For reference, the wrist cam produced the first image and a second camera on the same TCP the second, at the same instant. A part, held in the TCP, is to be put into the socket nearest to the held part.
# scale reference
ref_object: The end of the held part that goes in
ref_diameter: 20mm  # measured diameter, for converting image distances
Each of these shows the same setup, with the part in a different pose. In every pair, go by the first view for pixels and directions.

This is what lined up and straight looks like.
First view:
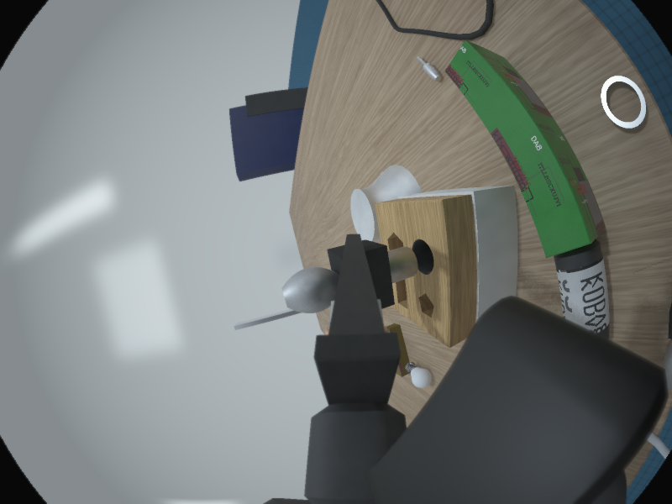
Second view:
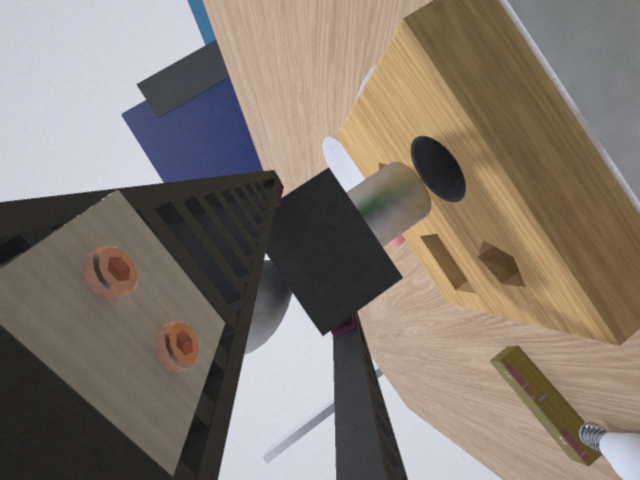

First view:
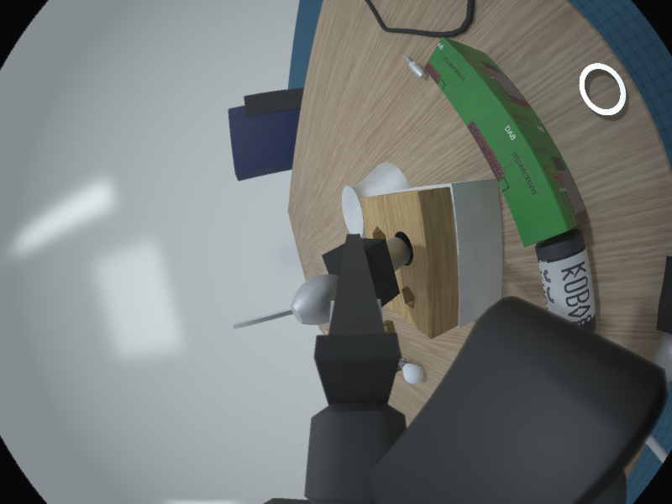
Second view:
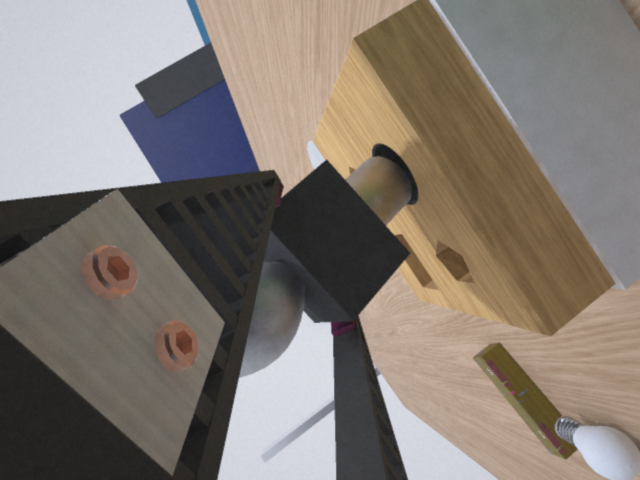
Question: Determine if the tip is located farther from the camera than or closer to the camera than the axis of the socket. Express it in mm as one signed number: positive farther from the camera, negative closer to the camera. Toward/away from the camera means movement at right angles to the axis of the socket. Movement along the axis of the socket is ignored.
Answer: 0
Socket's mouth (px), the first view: (402, 248)

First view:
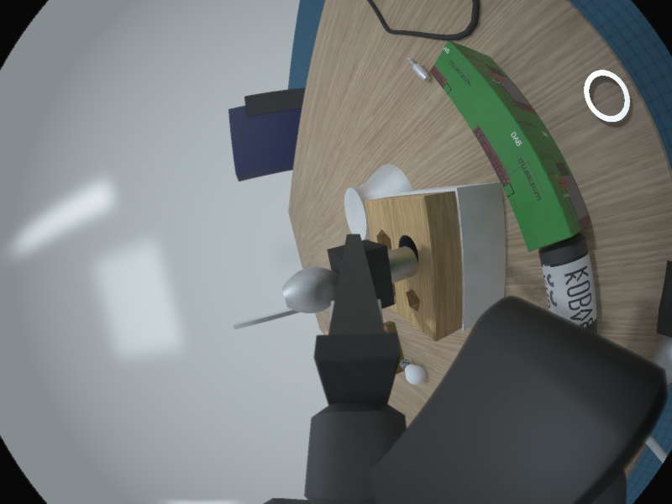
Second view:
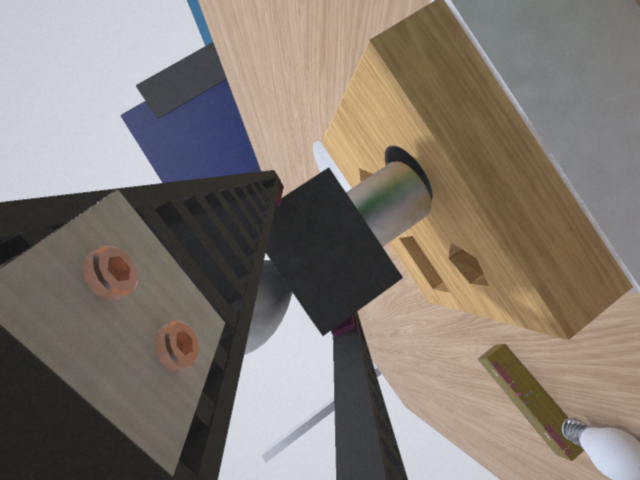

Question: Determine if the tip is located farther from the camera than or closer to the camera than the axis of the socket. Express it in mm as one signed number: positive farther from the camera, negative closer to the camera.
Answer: -8
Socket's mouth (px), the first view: (408, 252)

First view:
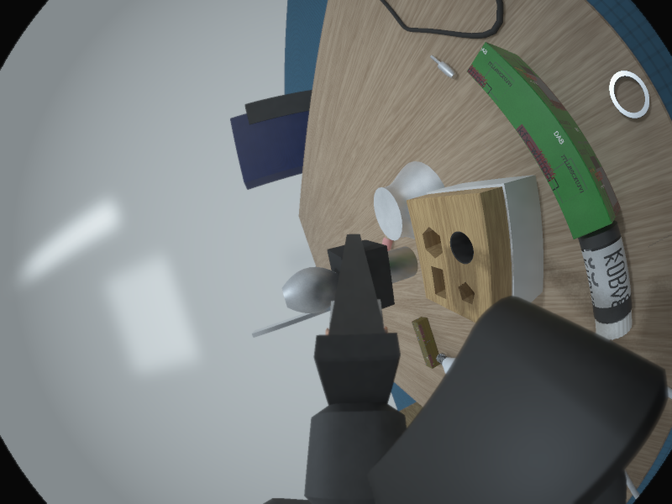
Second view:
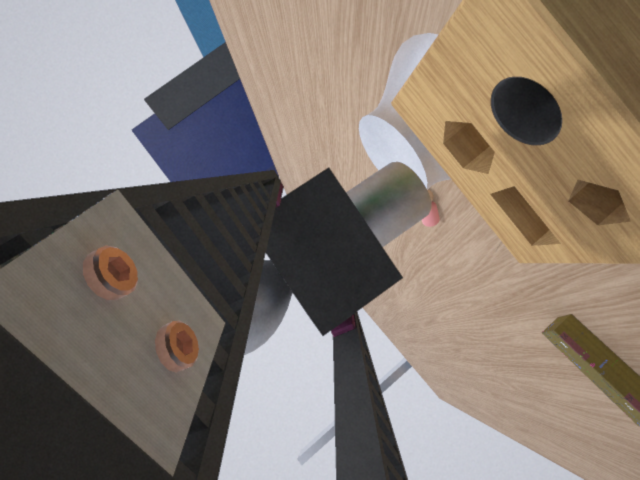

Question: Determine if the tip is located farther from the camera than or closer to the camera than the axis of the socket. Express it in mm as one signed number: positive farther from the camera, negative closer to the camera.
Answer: +4
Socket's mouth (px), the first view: (461, 247)

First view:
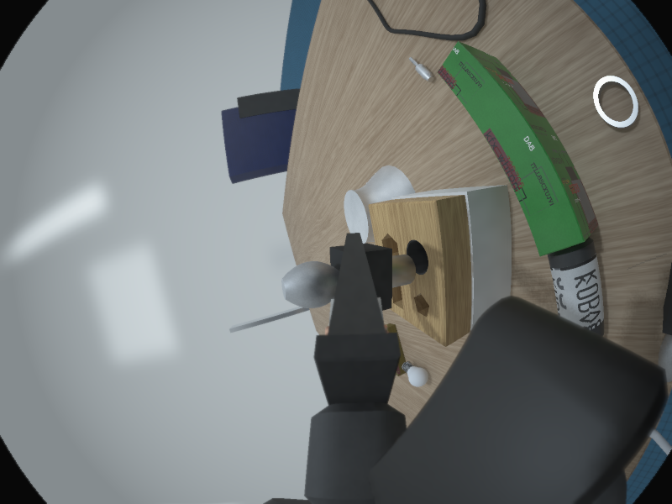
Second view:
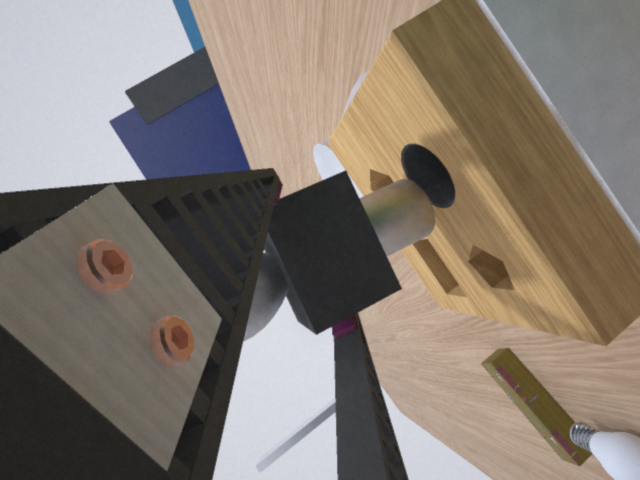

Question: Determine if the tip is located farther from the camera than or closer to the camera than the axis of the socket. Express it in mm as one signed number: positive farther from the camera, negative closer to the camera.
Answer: +3
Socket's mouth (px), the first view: (416, 257)
